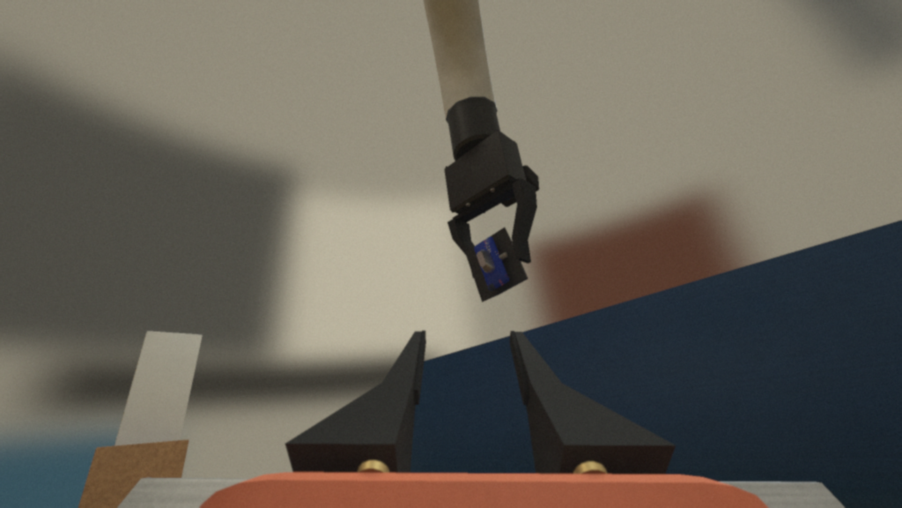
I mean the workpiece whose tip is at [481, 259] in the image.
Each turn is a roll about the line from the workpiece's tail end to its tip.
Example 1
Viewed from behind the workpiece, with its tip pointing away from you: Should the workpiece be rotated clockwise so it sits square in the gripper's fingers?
No
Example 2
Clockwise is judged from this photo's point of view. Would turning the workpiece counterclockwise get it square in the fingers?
No
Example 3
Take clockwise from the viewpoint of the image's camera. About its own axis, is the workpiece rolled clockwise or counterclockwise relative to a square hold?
Counterclockwise
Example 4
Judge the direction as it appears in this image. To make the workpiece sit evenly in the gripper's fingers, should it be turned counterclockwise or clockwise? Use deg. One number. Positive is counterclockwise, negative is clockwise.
-10.5
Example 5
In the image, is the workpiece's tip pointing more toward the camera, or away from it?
Toward
